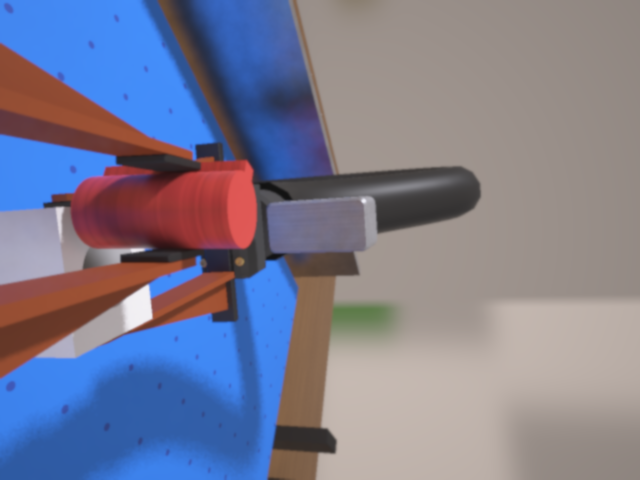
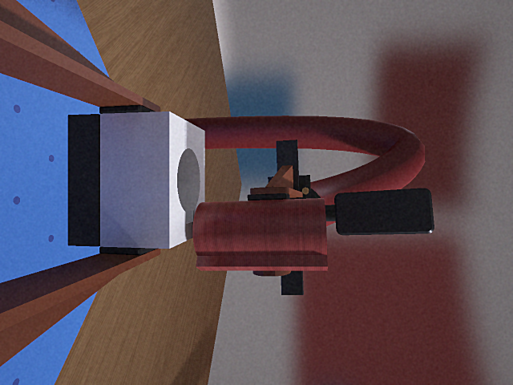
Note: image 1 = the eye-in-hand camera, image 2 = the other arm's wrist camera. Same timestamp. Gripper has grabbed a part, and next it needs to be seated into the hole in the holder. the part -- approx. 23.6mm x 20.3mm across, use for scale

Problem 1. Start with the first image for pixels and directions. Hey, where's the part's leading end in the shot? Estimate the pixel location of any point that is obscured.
(99, 212)
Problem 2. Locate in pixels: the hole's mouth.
(111, 271)
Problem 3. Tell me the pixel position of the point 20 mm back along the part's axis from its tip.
(164, 211)
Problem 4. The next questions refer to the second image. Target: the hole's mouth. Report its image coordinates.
(189, 180)
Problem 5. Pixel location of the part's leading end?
(203, 230)
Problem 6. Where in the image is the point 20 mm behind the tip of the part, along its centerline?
(258, 229)
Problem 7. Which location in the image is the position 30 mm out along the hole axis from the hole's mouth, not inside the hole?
(277, 180)
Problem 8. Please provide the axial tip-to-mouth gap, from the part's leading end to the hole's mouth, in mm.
3
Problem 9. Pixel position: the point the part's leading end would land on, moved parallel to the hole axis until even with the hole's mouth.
(195, 230)
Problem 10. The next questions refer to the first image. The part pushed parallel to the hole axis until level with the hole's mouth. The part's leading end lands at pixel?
(90, 213)
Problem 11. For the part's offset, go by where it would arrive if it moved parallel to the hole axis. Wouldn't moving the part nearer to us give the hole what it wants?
No
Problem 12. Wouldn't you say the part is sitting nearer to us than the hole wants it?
Yes
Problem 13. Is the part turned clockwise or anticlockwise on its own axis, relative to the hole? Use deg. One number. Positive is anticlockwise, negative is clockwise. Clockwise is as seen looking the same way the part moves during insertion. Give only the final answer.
-28
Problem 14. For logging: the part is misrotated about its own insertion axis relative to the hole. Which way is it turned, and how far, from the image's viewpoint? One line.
clockwise 28 degrees
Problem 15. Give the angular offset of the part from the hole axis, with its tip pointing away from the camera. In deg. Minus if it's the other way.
-1
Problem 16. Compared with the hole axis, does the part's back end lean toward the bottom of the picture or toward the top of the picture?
down
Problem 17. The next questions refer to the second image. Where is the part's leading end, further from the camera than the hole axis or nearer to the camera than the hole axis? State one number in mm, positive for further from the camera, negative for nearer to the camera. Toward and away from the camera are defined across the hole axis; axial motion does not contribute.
+7
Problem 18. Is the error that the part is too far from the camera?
Yes
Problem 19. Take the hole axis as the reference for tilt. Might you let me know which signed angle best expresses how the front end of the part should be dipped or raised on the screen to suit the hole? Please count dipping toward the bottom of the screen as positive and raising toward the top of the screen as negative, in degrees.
-2°
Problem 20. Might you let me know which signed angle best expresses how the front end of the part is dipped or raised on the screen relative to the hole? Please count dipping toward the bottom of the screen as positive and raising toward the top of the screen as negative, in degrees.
+2°
